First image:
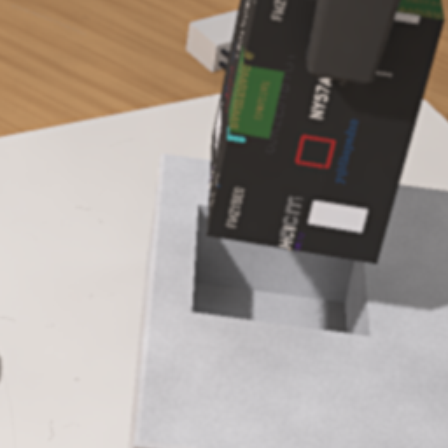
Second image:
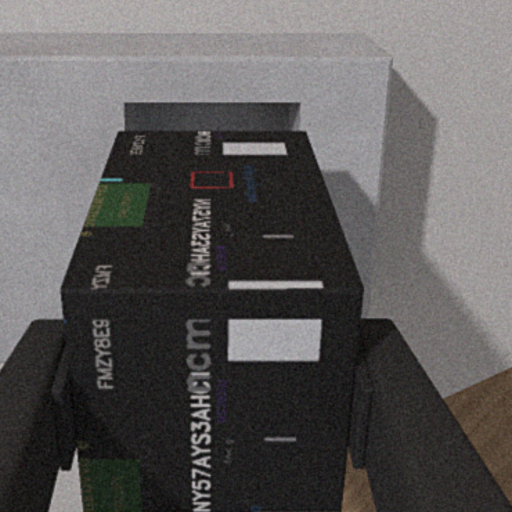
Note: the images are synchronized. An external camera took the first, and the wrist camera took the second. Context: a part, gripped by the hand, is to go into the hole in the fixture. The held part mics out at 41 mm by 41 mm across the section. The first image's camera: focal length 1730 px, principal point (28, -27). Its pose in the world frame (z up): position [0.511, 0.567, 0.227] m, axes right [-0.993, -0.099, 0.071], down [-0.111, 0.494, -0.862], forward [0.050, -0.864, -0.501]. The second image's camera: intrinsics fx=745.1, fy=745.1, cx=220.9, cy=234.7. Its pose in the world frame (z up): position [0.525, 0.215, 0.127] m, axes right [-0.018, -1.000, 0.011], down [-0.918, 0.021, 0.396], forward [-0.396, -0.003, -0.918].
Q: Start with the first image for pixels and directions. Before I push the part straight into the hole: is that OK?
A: No. Tilt the part's rear end 2 degrees left, pivoting on its tip. Then push it straight in.
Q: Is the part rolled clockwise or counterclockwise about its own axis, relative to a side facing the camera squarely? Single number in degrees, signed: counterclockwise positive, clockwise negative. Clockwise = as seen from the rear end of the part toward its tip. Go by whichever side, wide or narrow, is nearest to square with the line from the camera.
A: 9
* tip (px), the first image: (290, 199)
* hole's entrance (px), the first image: (280, 267)
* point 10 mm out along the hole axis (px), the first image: (285, 236)
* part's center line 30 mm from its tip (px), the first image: (314, 101)
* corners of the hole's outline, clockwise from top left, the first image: (197, 204), (361, 226), (370, 336), (191, 312)
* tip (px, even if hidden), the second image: (212, 215)
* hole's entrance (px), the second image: (212, 186)
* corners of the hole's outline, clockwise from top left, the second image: (123, 102), (300, 102), (293, 262), (131, 262)
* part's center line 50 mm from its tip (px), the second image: (212, 336)
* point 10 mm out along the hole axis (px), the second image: (212, 199)
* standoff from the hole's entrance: 2.17 cm
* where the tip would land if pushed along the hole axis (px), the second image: (212, 184)
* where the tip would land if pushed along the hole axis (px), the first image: (278, 267)
